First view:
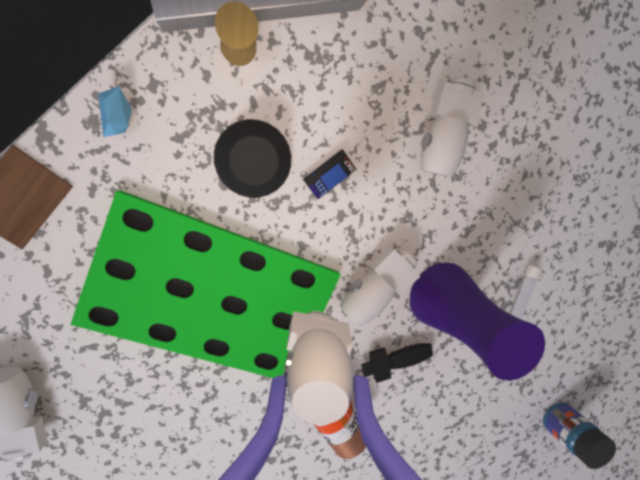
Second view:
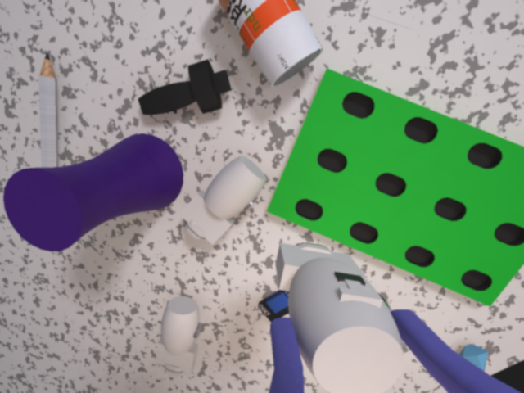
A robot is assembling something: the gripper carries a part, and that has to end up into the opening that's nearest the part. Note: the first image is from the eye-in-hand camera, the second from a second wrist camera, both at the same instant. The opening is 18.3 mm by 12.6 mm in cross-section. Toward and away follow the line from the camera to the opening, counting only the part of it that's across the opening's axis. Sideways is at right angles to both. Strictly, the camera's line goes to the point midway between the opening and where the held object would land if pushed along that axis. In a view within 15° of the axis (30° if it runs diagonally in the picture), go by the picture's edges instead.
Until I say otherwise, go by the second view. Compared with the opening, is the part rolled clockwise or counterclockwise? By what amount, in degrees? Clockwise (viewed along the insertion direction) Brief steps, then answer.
Across its leading end, its midline runs from (294, 250) to (324, 255)
Matched to the opening, that would run from (295, 248) to (323, 258)
So it's rolled about 11° counterclockwise
Answer: counterclockwise, 11 deg
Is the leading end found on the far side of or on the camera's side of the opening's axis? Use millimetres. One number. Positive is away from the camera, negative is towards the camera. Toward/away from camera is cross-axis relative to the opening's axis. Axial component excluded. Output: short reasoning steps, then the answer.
The second view: leading end at (309, 253), opening at (309, 209)
The first view: leading end at (319, 319), opening at (303, 279)
Let g be the gap along the axis, d the offset away from the second view's camera, and s the offset to the right in the second view
s ≈ 0.7 mm
In the second view it looks 19.2 mm out along the axis: 0.32 g + 0.95 d - 0.01 s = 19.2
In the first view it looks 23.7 mm out along the axis: 0.38 g - 0.86 d - 0.35 s = 23.7
Solving: g = 61.7 mm, d = -0.6 mm
Answer: -0.6
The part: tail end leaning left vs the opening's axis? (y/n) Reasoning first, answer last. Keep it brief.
Leading end at (309, 253)
50 mm back along its center line: (343, 328)
If it were straight, that would be at (308, 335)
The difference has a component of 34.2 px right
At about 3.72 px/mm, that's 34.2 / 3.72 = 9.2 mm
Its tail end leans asin(9.2 / 50) = 11° that way, so its leading end points left
Answer: no
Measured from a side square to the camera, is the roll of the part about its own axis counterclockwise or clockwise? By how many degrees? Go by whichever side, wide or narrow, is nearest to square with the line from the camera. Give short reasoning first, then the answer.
Across its leading end, its midline runs from (294, 250) to (324, 255)
Square to the camera, that would run from (295, 259) to (323, 247)
So it's rolled about 35° clockwise
Answer: clockwise, 35 deg
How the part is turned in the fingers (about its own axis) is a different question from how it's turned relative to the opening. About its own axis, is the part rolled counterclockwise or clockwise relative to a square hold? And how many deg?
clockwise, 14 deg
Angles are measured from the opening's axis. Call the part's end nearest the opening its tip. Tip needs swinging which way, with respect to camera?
Toward the camera.
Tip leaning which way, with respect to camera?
Away from the camera.
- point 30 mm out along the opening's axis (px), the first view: (310, 295)
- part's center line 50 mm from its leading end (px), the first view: (320, 381)
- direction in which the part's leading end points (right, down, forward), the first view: [-0.01, -0.29, 0.96]
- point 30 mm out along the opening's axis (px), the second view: (308, 227)
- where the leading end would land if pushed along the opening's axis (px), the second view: (310, 209)
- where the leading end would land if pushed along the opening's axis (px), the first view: (302, 279)
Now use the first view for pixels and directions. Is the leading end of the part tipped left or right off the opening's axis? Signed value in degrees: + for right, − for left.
+11
